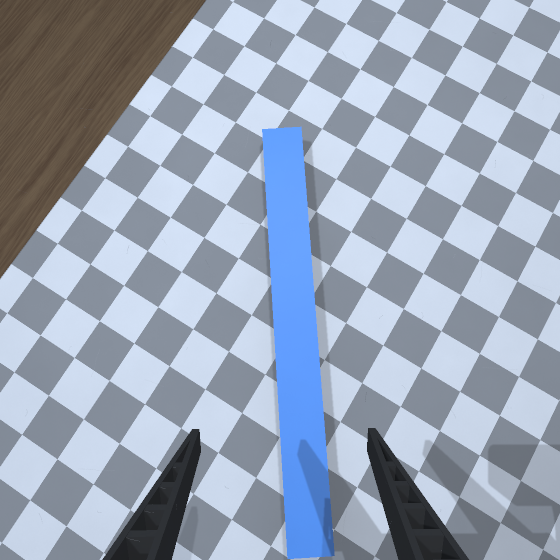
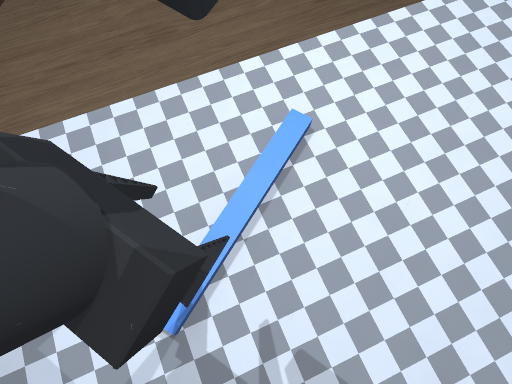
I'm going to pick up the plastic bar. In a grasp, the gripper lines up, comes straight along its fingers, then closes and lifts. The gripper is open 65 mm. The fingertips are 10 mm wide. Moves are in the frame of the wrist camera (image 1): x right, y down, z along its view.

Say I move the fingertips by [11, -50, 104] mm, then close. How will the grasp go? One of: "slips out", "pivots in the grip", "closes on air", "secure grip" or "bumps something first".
secure grip

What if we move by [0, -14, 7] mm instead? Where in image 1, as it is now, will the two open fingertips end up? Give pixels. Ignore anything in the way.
[203, 399] and [363, 398]

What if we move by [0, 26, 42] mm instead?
[217, 458] and [348, 457]

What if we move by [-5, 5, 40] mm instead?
[206, 418] and [339, 417]

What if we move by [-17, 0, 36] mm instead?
[180, 409] and [316, 409]

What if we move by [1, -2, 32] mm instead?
[216, 407] and [355, 406]

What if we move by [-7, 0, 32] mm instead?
[198, 411] and [336, 410]

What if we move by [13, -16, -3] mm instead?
[231, 402] and [402, 401]

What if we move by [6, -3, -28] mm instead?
[202, 467] and [407, 466]
